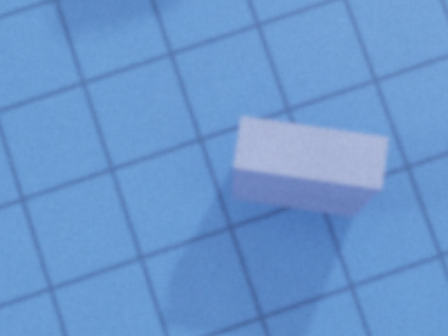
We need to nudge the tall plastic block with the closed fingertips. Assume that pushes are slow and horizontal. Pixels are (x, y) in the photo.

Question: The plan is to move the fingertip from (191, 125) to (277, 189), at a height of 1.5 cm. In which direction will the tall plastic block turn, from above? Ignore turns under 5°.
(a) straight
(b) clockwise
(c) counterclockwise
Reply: c

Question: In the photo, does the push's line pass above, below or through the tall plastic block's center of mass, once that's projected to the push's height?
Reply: Below it

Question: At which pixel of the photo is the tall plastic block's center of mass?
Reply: (302, 171)
